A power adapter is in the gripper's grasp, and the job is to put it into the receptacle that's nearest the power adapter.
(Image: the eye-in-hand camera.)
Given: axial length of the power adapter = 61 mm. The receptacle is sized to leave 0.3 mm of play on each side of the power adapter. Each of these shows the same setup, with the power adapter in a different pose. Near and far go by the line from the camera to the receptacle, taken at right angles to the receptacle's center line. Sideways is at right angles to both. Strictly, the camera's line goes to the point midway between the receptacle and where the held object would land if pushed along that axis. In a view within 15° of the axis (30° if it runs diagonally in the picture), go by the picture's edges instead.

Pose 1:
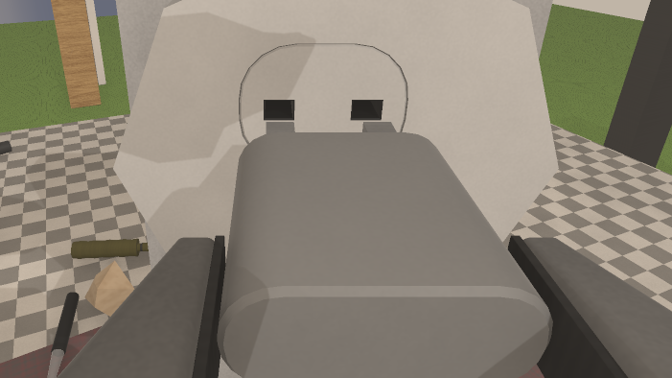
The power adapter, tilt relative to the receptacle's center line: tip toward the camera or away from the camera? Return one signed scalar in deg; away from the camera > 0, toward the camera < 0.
0
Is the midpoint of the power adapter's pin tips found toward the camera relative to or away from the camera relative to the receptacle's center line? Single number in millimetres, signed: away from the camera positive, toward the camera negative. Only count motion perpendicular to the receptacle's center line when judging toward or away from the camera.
0.0
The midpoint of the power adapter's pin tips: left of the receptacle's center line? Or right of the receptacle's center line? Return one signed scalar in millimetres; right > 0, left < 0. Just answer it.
0.0
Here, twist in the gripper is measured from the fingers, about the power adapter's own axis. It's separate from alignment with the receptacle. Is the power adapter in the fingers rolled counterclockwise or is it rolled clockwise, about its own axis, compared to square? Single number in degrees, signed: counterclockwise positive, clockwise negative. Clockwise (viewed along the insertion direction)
0
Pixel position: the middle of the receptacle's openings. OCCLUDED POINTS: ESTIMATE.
(322, 110)

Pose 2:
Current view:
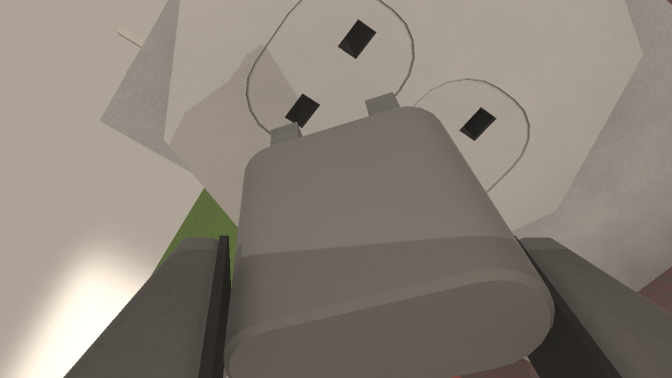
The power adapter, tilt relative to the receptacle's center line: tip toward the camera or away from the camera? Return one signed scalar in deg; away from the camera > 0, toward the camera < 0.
-2
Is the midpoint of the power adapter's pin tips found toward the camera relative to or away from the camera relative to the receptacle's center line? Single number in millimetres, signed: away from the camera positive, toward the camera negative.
5.5
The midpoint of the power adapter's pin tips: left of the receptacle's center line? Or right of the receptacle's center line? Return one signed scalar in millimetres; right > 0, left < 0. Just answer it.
-1.9
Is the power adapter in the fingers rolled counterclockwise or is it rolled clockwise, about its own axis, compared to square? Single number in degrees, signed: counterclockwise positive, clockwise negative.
20
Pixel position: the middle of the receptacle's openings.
(328, 76)

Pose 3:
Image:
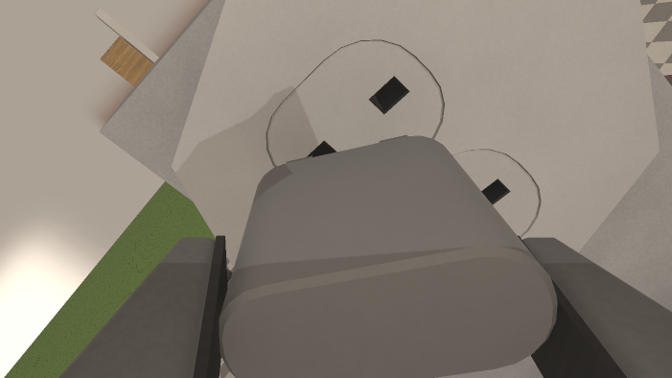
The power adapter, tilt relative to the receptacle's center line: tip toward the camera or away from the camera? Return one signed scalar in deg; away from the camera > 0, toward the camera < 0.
9
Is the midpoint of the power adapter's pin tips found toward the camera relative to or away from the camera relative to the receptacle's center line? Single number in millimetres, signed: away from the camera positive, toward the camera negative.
4.5
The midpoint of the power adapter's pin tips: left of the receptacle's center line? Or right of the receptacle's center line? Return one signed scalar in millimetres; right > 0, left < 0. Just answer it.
-3.6
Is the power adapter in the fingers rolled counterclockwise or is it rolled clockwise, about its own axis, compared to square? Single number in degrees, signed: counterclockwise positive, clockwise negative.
15
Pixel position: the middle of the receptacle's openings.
(353, 127)

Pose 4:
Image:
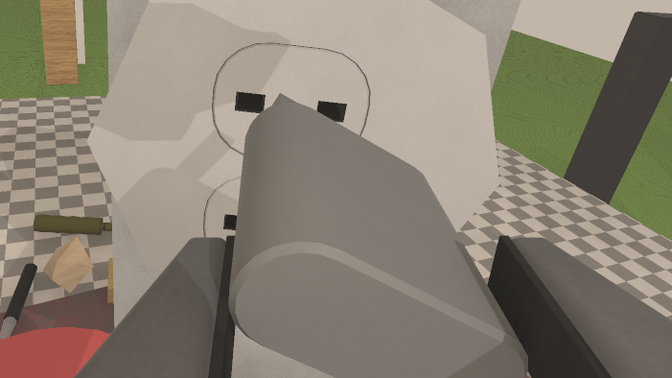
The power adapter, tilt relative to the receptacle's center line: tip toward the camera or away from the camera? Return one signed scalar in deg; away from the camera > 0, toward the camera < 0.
0
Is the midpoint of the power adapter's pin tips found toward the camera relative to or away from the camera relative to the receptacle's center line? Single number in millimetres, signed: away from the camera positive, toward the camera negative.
-1.1
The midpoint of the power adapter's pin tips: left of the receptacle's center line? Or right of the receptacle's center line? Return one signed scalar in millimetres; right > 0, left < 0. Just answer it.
8.1
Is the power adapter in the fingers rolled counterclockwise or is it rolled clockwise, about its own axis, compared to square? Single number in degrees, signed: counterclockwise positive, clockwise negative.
-31
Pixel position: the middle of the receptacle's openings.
(290, 107)

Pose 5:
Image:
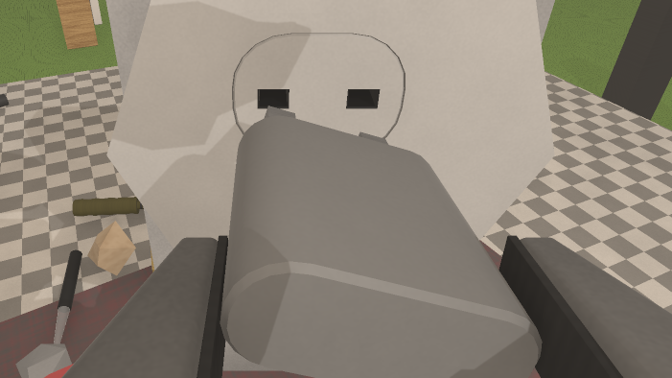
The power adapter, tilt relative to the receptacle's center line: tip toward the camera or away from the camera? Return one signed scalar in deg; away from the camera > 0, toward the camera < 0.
7
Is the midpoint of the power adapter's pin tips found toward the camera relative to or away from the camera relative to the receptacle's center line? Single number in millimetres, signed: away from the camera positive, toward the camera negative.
2.2
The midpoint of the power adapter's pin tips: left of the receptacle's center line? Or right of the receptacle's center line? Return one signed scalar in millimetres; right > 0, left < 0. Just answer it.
0.3
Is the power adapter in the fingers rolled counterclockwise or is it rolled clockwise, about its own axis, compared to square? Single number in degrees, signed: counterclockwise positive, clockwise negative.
-17
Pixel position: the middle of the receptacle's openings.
(318, 99)

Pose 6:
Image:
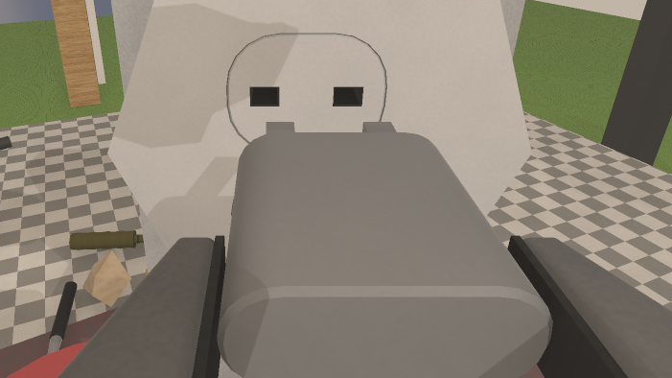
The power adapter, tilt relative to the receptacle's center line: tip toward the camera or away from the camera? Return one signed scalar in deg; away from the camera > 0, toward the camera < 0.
0
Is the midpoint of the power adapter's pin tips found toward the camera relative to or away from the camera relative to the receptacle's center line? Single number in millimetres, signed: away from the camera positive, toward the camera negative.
1.6
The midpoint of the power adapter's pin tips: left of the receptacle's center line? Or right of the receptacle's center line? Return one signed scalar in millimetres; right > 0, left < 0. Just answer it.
3.4
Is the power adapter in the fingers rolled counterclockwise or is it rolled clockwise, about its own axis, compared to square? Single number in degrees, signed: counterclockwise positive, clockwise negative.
0
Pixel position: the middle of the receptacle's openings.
(306, 96)

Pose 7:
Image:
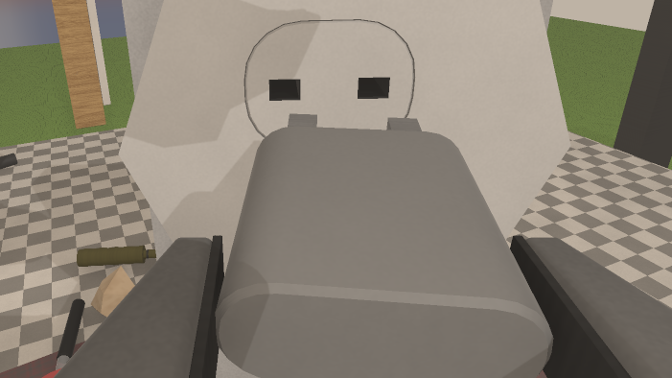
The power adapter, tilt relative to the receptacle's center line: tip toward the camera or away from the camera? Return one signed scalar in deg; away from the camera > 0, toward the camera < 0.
-2
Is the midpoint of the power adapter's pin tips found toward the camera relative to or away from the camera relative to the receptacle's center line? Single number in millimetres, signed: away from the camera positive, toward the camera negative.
5.3
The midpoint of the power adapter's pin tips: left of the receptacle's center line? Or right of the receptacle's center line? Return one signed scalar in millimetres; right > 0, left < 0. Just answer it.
1.9
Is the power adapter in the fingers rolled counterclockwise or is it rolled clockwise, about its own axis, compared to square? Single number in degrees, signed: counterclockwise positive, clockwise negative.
0
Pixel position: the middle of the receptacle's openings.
(329, 89)

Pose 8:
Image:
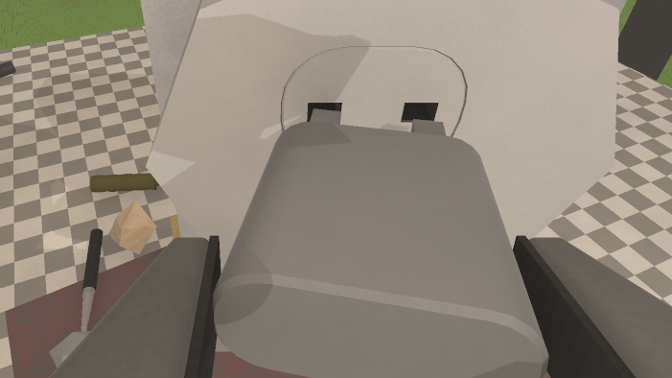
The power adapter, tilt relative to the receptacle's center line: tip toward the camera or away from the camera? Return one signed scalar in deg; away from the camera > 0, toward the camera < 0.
14
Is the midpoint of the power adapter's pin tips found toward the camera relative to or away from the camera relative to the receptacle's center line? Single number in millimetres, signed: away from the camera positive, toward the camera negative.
0.2
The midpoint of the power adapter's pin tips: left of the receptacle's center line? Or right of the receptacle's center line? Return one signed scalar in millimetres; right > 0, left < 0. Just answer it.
0.2
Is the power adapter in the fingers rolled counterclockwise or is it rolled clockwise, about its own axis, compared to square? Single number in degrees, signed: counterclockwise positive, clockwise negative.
-1
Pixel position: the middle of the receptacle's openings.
(371, 112)
